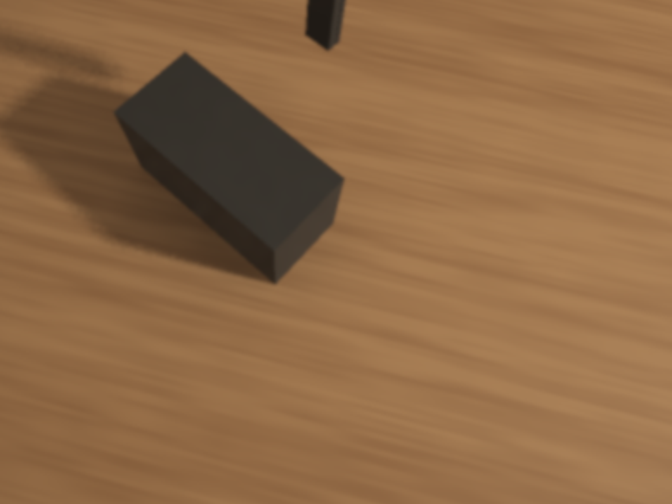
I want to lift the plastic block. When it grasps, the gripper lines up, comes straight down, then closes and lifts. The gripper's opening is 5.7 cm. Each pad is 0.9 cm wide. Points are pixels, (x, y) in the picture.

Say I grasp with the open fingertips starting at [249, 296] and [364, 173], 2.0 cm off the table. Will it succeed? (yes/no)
yes
